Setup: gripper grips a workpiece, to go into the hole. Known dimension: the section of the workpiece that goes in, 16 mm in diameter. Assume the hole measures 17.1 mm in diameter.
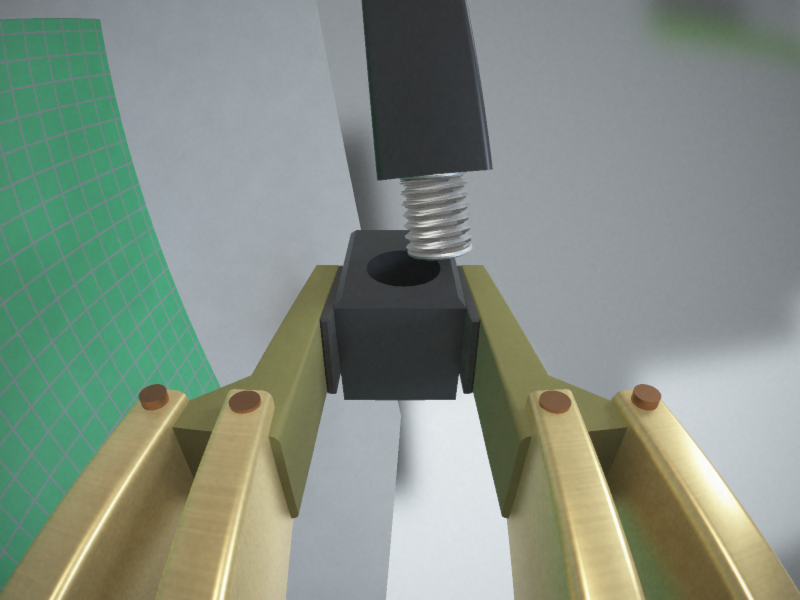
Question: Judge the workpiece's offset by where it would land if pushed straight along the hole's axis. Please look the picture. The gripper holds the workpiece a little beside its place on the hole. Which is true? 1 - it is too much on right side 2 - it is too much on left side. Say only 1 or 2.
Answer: 1
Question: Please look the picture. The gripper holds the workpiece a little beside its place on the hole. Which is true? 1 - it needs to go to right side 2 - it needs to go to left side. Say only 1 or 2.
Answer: 2
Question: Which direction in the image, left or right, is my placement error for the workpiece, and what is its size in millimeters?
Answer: Right, 8.4 mm
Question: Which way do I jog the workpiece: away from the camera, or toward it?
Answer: toward
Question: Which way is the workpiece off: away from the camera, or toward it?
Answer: away
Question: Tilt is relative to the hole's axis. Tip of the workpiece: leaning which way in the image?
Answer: Right
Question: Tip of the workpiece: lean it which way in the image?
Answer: Left
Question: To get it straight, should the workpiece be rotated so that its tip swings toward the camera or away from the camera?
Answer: Away from the camera
